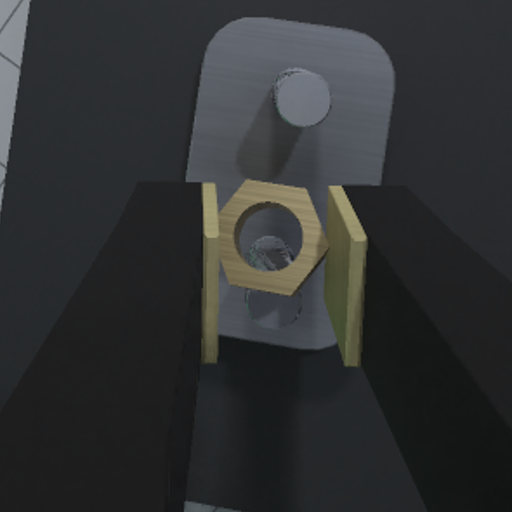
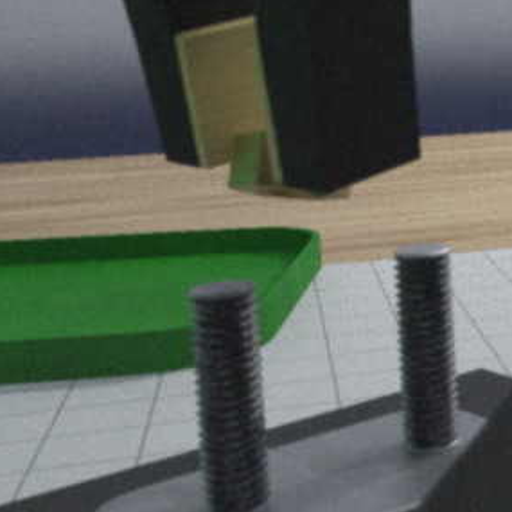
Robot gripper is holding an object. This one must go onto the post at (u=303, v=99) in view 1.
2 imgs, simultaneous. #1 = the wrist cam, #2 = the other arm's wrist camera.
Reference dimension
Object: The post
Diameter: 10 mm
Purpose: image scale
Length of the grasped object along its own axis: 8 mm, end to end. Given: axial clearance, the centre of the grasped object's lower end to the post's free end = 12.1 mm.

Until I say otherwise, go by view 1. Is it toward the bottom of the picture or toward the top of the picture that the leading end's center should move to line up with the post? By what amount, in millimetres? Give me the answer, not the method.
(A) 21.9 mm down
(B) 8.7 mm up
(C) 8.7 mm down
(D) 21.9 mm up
D
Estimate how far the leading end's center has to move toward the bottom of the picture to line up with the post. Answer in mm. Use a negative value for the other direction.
-21.9
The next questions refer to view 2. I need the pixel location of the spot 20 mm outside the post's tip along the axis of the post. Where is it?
[416, 132]
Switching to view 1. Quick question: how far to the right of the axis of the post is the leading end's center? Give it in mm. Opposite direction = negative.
-5.6
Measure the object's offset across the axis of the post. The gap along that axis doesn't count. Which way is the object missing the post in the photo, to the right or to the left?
It's missing it to the left.
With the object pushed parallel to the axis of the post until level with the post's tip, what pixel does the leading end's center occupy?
[271, 227]
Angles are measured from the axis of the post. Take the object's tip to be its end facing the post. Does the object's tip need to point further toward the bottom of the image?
No
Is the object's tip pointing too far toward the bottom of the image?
Yes
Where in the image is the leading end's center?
[272, 240]
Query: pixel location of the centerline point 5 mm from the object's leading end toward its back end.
[269, 238]
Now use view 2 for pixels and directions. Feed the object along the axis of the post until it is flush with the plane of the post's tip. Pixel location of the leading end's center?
[293, 269]
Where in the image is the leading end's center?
[289, 194]
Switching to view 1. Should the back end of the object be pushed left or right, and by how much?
Right, 6°
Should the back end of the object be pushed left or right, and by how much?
Right, 6°
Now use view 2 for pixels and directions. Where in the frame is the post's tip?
[422, 248]
